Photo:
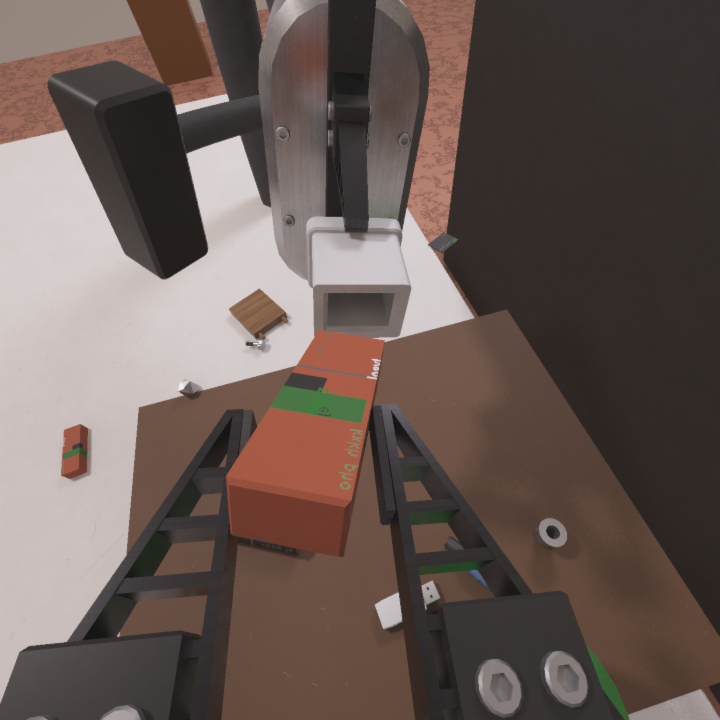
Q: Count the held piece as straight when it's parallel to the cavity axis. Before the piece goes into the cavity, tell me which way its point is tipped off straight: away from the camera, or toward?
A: Away
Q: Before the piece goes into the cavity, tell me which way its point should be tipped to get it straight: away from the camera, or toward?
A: Toward
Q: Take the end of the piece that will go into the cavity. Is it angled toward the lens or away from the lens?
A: Away from the lens
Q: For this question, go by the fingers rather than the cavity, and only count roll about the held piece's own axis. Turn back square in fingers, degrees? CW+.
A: -3.9°
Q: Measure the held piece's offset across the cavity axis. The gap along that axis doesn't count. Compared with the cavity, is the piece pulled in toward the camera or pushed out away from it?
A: Pulled in
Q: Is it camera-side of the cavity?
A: Yes.
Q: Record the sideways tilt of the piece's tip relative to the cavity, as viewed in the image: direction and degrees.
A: Right, 11.3°
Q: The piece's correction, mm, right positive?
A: 3.9 mm
